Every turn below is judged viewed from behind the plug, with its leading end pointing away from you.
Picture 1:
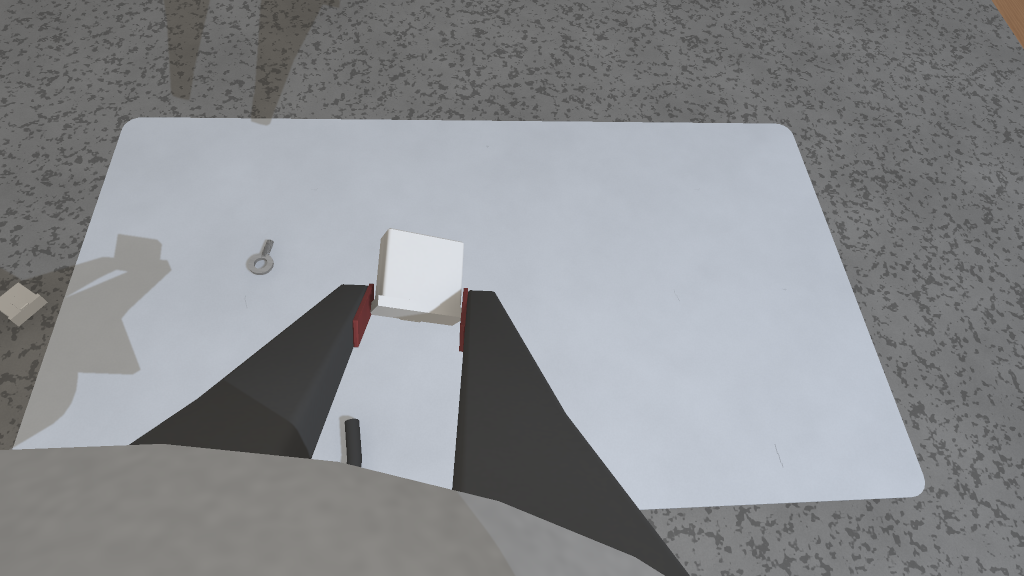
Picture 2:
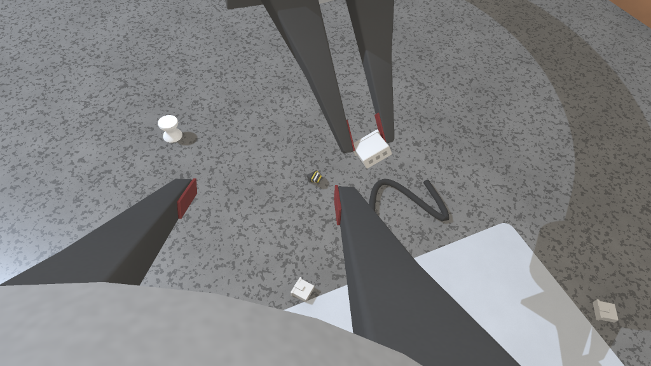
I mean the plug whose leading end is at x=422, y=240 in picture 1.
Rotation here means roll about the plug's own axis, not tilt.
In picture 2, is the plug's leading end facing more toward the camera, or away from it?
toward
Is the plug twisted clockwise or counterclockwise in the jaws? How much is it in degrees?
clockwise, 21°
